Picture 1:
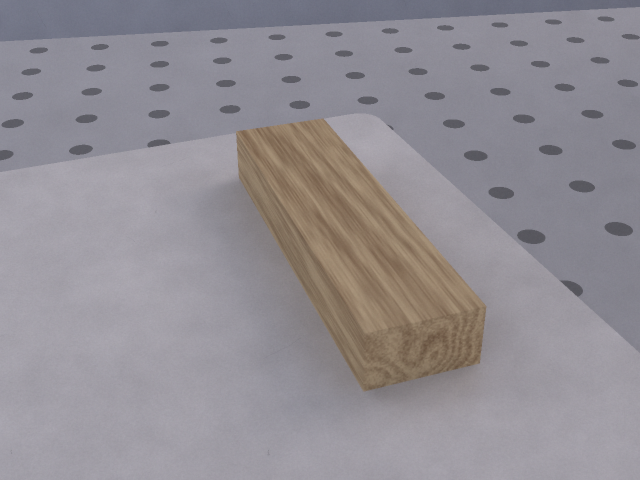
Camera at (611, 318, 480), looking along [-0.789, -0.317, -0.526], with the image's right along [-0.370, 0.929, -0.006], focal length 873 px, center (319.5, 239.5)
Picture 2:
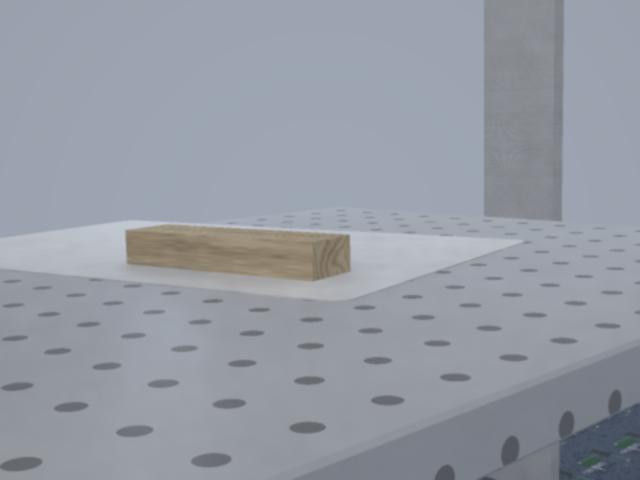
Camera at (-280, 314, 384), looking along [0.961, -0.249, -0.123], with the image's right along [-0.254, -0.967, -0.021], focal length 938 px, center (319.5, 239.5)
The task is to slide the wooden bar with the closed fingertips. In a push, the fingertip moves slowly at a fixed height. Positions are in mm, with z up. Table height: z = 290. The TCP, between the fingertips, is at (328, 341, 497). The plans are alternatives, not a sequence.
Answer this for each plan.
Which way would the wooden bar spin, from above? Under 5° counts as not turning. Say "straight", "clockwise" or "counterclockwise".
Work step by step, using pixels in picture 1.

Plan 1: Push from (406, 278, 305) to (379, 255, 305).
Center of mass: (339, 230)
Path: (450, 376) to (402, 310)
The line of the push goes through the center of mass.
That leaves almost no lever to turn it.
Answer: straight

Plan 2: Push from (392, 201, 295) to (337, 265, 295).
Center of mass: (339, 230)
Path: (244, 319) to (458, 274)
Looking along the push, its line passes 35 mm right of the center of mass.
Pushing on the right turns it counterclockwise.
Answer: counterclockwise
